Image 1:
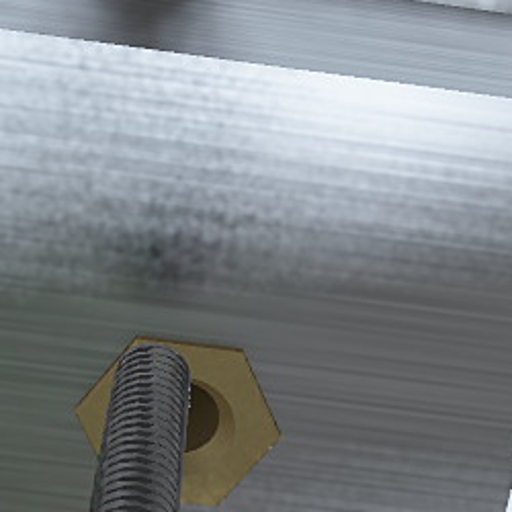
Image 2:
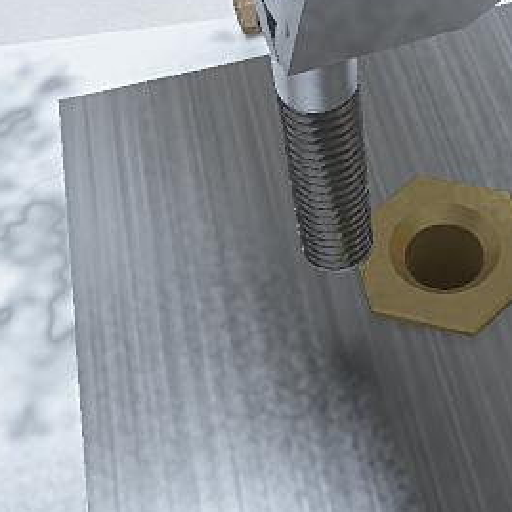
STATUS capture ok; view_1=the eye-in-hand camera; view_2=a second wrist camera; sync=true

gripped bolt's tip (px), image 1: (153, 374)
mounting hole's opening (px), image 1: (177, 426)
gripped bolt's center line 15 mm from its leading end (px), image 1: (140, 467)
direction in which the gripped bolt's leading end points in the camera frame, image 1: [0.02, -0.30, 0.96]
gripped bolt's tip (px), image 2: (337, 245)
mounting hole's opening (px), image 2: (444, 247)
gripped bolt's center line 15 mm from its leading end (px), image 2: (326, 156)
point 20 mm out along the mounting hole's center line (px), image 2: (439, 134)
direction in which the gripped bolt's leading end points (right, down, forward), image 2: [0.07, 0.70, 0.71]
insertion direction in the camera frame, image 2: [0.09, 0.71, 0.70]
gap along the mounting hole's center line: 10 mm
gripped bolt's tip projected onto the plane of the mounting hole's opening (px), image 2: (345, 298)
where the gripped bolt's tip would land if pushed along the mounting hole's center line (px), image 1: (158, 323)
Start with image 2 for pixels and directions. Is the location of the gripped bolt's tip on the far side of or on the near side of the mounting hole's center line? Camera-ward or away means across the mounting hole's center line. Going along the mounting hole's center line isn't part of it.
near side
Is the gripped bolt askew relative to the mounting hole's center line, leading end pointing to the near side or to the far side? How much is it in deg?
far side, 1 degree
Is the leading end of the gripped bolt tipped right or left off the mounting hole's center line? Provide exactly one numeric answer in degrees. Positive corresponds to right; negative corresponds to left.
-1
